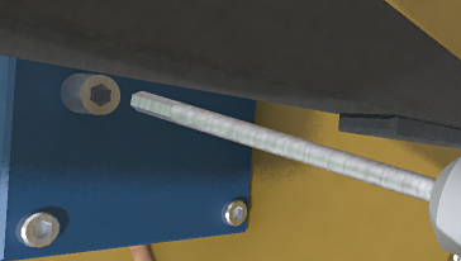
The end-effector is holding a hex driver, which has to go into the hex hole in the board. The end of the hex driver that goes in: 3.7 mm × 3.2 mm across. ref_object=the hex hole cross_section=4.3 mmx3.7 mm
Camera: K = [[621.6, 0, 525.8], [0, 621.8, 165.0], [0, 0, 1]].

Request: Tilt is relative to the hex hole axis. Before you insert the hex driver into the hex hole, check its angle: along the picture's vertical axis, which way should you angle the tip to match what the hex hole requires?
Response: Down
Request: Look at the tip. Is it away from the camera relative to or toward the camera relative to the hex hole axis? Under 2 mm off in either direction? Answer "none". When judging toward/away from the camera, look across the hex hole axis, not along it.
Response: none
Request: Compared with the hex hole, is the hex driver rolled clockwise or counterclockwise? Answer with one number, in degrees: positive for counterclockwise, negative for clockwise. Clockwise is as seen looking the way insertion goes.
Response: -2
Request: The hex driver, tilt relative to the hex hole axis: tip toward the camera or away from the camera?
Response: toward
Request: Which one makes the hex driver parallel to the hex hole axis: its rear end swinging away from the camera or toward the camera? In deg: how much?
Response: toward, 2°
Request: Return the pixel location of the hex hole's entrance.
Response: (100, 94)
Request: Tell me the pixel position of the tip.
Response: (138, 100)
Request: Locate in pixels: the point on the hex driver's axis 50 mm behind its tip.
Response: (371, 171)
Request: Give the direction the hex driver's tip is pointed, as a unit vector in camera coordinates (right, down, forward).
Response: [-0.91, -0.25, 0.33]
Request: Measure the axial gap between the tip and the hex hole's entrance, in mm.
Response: 9 mm
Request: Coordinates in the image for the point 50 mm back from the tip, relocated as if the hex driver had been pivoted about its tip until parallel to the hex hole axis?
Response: (372, 120)
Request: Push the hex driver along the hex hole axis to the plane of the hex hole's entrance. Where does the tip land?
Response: (103, 97)
